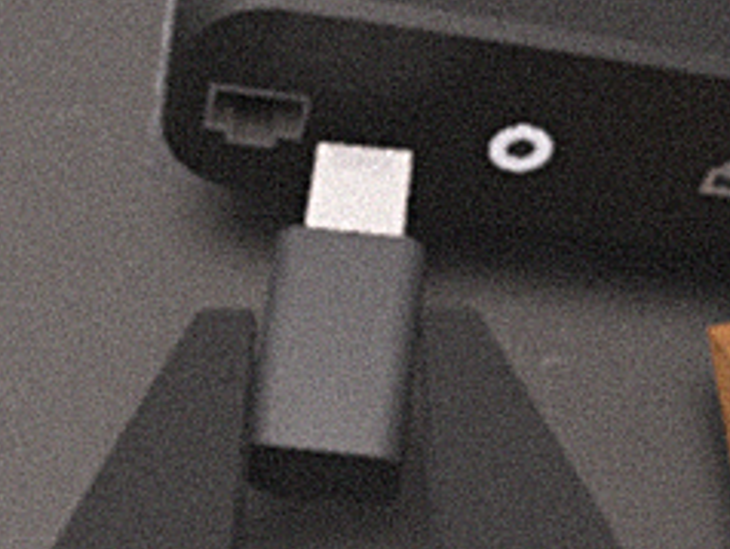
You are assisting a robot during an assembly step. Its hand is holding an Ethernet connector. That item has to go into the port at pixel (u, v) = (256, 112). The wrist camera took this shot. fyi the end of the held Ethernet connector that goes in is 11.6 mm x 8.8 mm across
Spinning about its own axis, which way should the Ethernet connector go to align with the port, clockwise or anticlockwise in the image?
It should go clockwise.
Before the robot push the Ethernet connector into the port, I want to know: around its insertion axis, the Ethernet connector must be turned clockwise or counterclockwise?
Clockwise
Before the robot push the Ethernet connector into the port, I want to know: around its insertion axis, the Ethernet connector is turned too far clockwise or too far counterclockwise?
Too far counterclockwise
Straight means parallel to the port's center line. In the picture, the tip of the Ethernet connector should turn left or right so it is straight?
left
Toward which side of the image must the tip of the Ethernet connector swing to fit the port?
Left
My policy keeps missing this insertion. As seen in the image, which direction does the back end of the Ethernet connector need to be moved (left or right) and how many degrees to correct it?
Right, 7 degrees
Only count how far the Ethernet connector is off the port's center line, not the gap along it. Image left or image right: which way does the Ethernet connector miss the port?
Image right
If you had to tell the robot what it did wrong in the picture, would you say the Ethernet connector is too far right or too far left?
I'd say it's too far right.
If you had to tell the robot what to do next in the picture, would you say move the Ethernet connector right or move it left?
I'd say move it left.
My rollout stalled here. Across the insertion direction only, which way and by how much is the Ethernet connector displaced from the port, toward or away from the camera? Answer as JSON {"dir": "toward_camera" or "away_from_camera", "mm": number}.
{"dir": "away_from_camera", "mm": 1.7}
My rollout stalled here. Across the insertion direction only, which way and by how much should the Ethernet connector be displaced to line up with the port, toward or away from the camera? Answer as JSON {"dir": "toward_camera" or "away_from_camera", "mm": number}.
{"dir": "toward_camera", "mm": 1.7}
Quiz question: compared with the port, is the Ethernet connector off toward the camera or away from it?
Away from it
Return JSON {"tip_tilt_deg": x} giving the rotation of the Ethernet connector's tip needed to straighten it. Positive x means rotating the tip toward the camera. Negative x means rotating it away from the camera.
{"tip_tilt_deg": -6}
